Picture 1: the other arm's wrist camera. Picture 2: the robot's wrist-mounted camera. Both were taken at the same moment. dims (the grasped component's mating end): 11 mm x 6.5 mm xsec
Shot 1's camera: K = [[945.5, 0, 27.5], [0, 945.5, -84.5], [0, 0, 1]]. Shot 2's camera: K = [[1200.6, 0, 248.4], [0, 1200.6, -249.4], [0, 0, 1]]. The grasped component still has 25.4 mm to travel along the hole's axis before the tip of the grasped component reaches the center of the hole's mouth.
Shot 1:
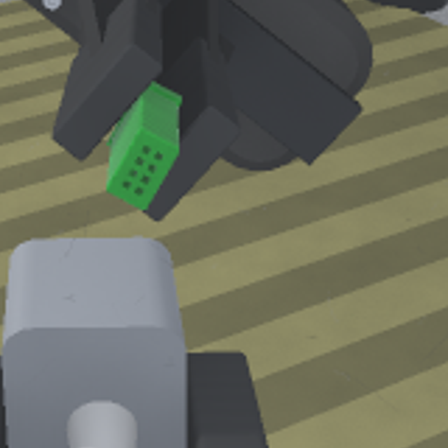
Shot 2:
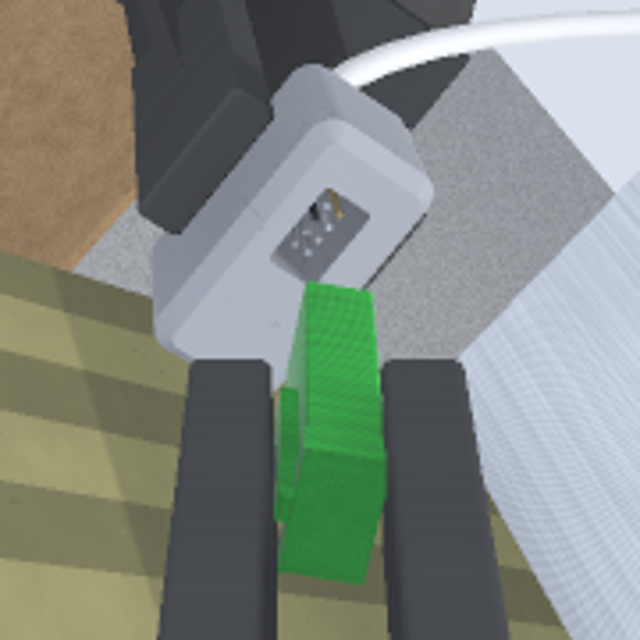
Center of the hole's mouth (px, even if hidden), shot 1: x=97, y=318
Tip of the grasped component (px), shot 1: x=142, y=170
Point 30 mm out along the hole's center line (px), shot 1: x=90, y=175
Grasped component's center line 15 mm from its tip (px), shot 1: x=143, y=130
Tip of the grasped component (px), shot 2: x=329, y=332
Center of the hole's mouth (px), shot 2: x=319, y=237
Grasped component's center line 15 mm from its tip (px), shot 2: x=333, y=465
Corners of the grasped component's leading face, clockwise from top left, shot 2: x=305, y=278, x=374, y=289, x=352, y=384, x=285, y=373
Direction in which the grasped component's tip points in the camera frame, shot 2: [0.04, -0.27, 0.96]
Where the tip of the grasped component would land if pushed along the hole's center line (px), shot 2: x=289, y=183
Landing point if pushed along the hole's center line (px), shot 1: x=159, y=292
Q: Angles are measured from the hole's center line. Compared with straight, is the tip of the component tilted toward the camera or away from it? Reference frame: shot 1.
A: The tip is tilted 9° toward the camera.
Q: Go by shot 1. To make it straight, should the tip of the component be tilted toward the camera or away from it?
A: The tip should be tilted 9° away from the camera.
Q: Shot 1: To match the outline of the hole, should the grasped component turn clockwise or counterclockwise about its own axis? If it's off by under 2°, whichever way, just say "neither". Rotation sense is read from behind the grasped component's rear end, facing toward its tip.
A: Clockwise
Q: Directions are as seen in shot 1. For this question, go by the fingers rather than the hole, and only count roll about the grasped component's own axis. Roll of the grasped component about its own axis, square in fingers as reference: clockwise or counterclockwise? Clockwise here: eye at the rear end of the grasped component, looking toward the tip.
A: Clockwise
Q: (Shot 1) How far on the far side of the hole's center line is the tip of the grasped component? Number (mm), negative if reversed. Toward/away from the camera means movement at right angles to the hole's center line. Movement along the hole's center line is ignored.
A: -3.1
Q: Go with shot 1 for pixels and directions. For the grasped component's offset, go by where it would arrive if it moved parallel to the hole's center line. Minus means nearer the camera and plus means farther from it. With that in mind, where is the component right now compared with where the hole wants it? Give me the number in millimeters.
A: -3.1 mm
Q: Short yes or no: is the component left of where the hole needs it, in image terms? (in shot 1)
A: No
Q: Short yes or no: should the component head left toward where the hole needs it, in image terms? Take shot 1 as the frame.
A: Yes
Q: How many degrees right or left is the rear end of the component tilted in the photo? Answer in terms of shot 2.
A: 10° left.
